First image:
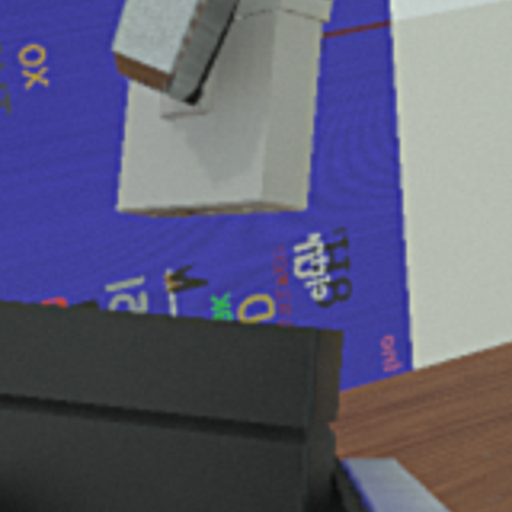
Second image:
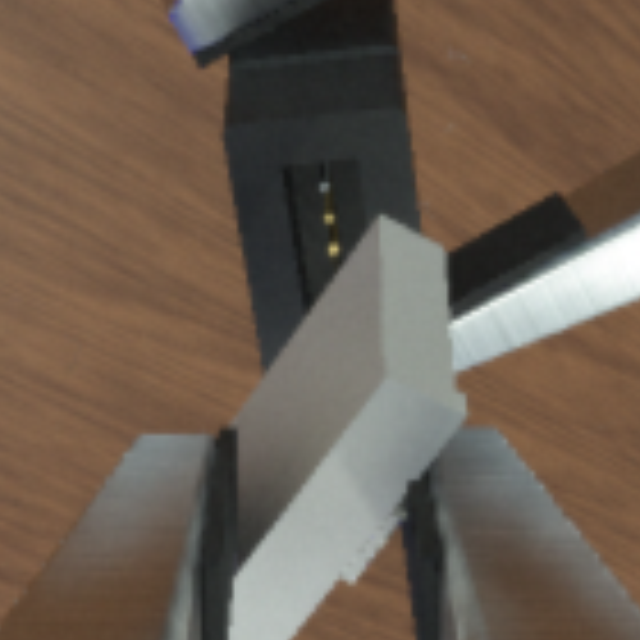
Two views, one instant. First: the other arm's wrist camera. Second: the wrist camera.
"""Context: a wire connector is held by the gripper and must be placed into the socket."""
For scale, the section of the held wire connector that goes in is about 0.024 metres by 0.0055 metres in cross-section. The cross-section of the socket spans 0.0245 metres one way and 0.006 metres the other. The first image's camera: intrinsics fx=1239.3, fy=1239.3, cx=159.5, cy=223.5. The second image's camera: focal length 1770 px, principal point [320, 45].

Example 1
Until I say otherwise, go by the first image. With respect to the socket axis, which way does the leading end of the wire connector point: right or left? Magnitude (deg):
0°

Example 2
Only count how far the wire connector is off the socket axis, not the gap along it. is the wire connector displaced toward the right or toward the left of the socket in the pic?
toward the right

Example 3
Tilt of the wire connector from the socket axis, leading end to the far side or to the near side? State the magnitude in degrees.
1° to the near side

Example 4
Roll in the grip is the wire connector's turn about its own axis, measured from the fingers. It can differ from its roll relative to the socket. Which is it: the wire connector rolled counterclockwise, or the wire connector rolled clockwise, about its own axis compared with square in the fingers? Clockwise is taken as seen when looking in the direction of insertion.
clockwise

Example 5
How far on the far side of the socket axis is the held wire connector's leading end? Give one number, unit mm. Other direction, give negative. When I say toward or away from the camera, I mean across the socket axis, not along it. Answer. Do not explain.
-0.3

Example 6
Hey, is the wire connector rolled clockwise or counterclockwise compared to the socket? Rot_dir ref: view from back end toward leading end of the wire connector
clockwise

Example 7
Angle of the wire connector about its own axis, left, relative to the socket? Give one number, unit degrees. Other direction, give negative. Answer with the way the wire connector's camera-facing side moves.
37

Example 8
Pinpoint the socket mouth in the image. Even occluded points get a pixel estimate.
[168, 314]

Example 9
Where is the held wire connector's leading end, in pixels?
[205, 211]

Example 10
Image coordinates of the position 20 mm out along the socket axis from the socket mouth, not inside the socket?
[186, 115]

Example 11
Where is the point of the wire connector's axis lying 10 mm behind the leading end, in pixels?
[214, 112]

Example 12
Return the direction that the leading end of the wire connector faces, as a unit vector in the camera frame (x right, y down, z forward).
[-0.09, 0.99, -0.10]

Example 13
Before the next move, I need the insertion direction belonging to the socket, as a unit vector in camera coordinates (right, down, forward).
[-0.09, 0.99, -0.07]

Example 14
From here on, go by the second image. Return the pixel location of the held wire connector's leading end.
[329, 342]

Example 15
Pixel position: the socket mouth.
[337, 289]

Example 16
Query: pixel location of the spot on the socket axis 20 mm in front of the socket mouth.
[342, 453]

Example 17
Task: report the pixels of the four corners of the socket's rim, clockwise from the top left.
[281, 166], [357, 158], [390, 404], [319, 411]

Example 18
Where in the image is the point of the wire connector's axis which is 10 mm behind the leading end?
[327, 429]

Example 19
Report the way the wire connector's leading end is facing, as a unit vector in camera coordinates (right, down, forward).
[0.02, -0.47, 0.88]

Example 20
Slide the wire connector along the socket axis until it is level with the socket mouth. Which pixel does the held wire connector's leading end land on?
[327, 263]

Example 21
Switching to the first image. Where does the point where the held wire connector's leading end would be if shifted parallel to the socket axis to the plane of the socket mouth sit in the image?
[196, 316]
